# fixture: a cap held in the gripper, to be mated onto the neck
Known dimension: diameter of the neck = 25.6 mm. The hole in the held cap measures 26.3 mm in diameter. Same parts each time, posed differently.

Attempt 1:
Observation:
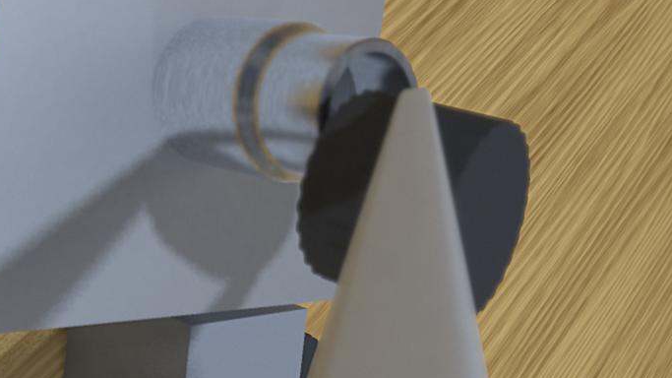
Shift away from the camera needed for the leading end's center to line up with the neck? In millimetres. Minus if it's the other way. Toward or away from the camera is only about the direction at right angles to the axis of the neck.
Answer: 5.6
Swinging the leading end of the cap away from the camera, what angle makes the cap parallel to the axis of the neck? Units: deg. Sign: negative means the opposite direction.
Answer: 13
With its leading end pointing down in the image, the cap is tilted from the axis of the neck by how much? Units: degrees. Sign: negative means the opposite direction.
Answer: -5
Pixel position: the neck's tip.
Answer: (373, 112)
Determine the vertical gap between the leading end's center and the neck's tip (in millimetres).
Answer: 4.0 mm

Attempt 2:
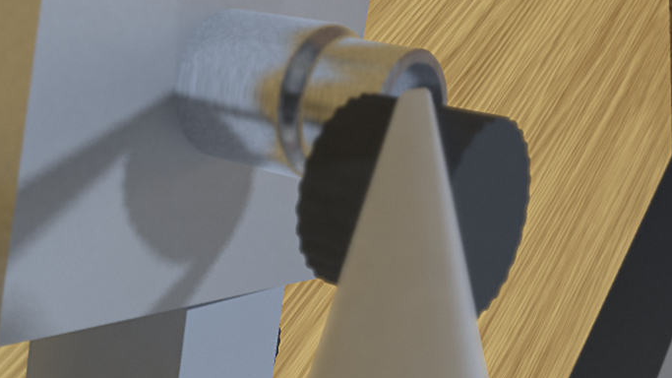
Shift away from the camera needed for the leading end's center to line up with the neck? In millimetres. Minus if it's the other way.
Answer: 14.2
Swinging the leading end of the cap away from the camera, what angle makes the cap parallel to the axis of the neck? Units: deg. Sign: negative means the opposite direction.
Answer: 0
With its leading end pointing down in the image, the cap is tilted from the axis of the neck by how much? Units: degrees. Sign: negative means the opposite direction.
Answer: 0
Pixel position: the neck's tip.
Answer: (414, 119)
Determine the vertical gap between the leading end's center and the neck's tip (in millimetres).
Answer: 0.1 mm
